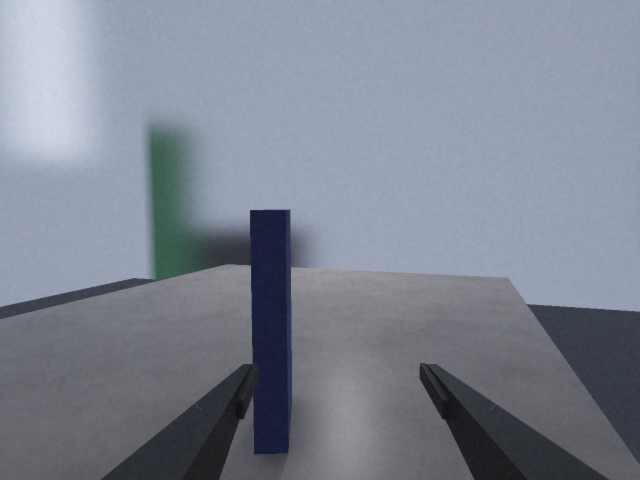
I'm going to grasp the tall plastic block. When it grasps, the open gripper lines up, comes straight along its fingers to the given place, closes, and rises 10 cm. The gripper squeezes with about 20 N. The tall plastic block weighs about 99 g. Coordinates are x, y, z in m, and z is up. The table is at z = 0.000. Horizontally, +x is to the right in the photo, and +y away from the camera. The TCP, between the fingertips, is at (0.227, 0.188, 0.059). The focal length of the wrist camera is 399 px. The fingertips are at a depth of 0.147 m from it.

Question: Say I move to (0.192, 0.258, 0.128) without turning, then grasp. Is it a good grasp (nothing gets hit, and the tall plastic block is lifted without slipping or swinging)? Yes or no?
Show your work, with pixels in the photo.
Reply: Open fingertips: (212, 192) and (323, 191)
Their height above the table: 0.128 m
Way in: clear.
Between the pads: nothing. They close 0.006 m to the side of it.
Answer: No

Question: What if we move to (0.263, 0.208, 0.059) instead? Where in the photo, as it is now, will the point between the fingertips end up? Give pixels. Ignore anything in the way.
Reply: (423, 350)

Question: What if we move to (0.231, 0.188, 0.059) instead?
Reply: (351, 370)
